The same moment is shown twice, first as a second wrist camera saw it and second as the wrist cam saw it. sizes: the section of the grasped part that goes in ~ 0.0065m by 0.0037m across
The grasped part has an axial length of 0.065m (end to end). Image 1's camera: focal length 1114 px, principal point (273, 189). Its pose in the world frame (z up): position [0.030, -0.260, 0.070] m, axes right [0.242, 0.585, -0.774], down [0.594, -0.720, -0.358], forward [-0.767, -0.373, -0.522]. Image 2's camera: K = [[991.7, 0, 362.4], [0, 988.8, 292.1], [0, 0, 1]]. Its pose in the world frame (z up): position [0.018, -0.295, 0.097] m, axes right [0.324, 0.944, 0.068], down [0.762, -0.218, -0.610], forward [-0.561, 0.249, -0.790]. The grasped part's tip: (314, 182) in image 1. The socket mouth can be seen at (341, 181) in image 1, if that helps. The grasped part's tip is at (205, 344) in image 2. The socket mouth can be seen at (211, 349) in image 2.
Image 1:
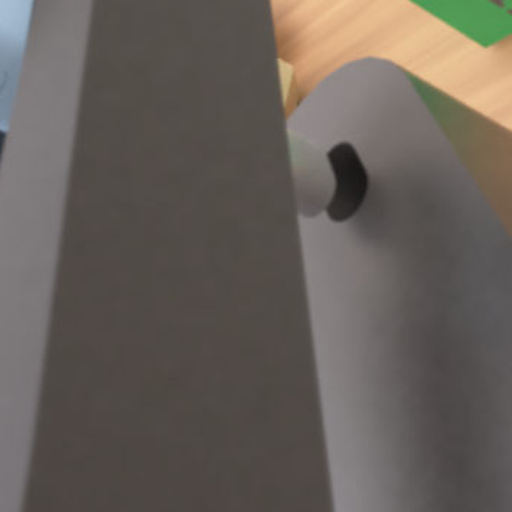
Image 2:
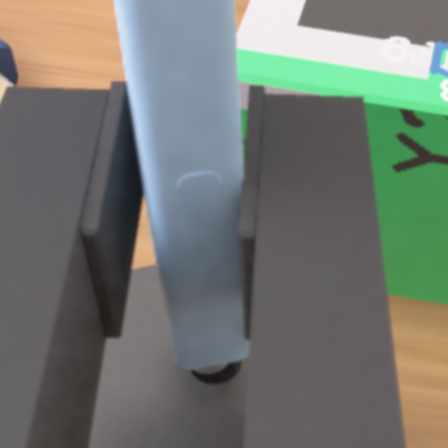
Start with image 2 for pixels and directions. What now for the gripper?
Tilt the grasped part's back end 2 degrees towards the camera, pivoting on its tip. Roll it 3 degrees counterclockwise, as seen from its back end. Move the grasped part 1.0 mm away from the camera. Then slide it straight in.
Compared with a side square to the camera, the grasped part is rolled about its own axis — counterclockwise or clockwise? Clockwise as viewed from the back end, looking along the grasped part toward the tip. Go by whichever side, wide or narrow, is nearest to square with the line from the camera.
Counterclockwise
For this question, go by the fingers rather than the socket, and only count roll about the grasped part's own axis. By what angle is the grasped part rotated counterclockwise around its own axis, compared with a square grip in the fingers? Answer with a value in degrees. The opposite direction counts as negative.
14
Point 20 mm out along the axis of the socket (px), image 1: (105, 66)
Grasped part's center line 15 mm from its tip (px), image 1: (136, 92)
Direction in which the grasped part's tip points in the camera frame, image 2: [-0.06, 0.64, 0.77]
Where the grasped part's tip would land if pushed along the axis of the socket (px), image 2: (207, 359)
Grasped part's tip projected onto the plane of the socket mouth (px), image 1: (339, 194)
